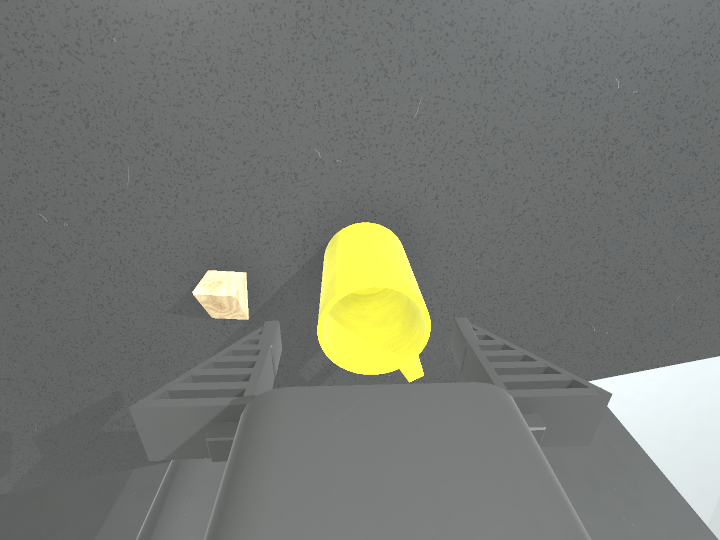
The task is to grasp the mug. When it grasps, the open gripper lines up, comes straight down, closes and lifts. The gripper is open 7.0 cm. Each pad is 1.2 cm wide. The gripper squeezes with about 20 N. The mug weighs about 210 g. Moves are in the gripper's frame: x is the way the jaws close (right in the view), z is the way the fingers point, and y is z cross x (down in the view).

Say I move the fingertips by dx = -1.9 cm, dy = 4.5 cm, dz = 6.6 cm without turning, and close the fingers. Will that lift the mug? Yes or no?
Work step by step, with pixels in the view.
Open fingertips: (271, 329) and (383, 327)
Their height above the table: 9.3 cm
Way in: clear.
The fingers overlap it by 0.8 cm from their tips.
Width at the pads: 0.4 cm
Once gripped, the pads press on it head-on.
Weight: about 210 g
Center of mass: (372, 292), 3.6 cm horizontally from the middle of where it's gripped
The pads can hold that.
Answer: Yes
